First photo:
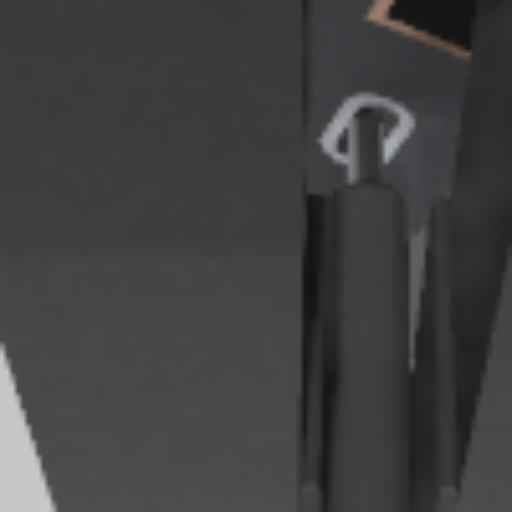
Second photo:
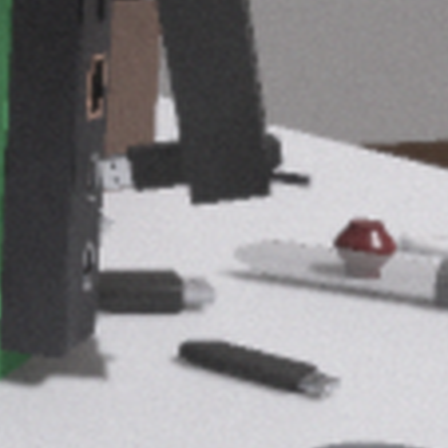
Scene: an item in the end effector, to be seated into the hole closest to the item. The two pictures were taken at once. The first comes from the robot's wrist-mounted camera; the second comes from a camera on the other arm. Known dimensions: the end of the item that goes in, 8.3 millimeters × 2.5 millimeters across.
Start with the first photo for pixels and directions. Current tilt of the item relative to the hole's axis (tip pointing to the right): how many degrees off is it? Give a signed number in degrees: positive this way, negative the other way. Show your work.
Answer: Tip at (364, 148)
20 mm back along its center line: (363, 387)
If it were straight, that would be at (289, 394)
The difference has a component of 68.3 px to the right
At about 14.97 px/mm, that's 68.3 / 14.97 = 4.6 mm
Its rear end leans asin(4.6 / 20) = 13° that way, so its tip points to the left
Answer: -13

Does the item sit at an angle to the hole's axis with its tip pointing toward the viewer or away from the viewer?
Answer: away

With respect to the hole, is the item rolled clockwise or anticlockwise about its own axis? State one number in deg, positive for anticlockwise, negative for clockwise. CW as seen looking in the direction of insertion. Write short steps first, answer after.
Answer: Across its tip, its midline runs from (347, 147) to (381, 148)
Matched to the hole, that would run from (348, 144) to (380, 151)
So it's rolled about 17° anticlockwise
Answer: 17

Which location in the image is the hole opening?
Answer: (366, 132)

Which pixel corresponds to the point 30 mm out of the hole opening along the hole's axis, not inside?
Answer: (252, 507)

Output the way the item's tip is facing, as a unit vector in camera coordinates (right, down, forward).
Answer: [0.03, -0.92, 0.40]

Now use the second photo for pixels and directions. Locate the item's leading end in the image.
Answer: (101, 172)

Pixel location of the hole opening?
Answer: (92, 176)

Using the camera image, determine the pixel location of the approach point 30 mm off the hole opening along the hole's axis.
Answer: (219, 190)

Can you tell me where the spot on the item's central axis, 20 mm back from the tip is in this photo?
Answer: (187, 162)

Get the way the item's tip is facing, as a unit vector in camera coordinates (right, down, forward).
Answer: [-0.99, 0.13, 0.10]

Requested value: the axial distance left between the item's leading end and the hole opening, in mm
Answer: 1.9

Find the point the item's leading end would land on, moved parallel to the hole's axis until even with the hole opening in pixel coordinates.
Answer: (93, 172)

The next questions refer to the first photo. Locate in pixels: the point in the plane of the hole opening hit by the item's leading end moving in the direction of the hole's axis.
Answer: (371, 126)
